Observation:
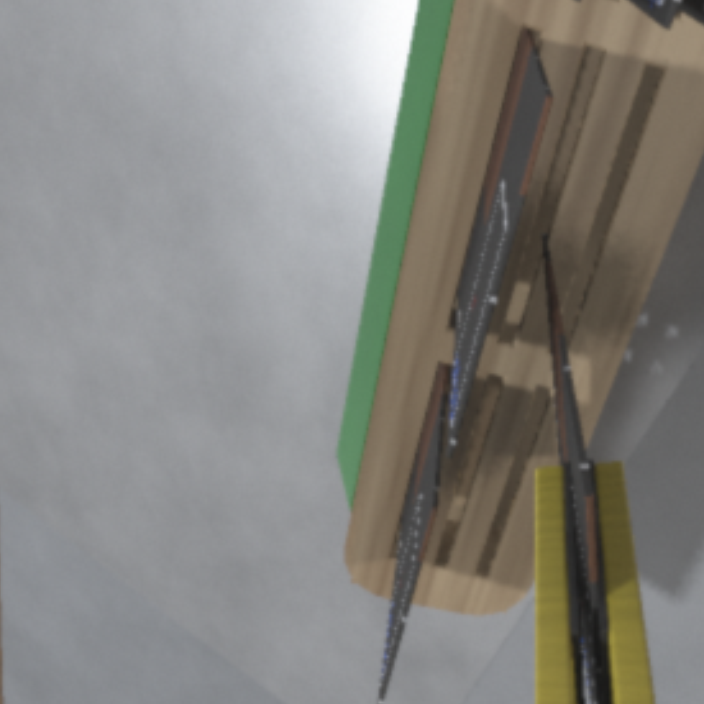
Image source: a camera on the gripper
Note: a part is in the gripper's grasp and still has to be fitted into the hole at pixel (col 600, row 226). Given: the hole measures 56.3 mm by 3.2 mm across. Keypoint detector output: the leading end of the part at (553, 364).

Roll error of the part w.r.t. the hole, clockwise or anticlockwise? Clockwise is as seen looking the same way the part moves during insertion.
Anticlockwise
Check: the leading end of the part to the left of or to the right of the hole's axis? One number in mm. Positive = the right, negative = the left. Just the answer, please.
-15.0
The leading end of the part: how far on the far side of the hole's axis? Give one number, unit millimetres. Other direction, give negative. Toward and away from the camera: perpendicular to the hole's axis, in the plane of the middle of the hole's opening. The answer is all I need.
22.3
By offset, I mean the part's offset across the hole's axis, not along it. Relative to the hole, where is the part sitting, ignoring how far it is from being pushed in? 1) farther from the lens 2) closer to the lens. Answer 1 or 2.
1
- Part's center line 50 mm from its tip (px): (574, 505)
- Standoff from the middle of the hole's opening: 7.3 mm
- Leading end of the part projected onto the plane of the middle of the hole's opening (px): (551, 348)
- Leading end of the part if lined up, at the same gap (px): (604, 239)
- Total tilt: 0°
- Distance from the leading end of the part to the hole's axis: 26.9 mm
